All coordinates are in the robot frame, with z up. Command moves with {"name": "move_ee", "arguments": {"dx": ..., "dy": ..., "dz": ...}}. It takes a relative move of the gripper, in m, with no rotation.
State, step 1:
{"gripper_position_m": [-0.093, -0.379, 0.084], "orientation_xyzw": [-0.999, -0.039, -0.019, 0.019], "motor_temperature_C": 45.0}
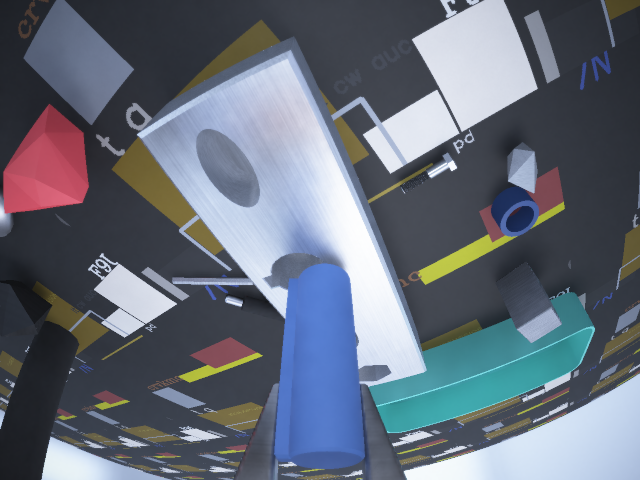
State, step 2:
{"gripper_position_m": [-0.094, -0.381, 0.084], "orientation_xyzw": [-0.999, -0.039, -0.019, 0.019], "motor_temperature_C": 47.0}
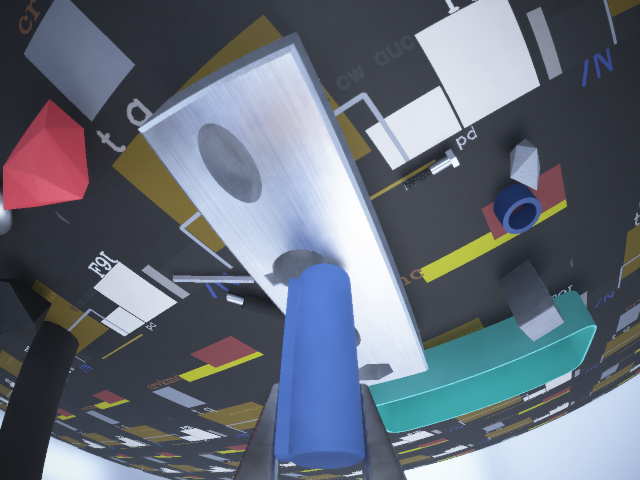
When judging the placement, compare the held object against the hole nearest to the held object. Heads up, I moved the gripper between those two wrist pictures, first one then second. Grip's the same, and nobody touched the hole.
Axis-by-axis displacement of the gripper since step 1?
[-0.001, -0.002, 0.000]
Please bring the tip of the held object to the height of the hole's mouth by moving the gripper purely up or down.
{"name": "move_ee", "arguments": {"dx": 0.000, "dy": 0.000, "dz": -0.003}}
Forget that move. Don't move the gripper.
{"name": "move_ee", "arguments": {"dx": 0.000, "dy": 0.000, "dz": 0.000}}
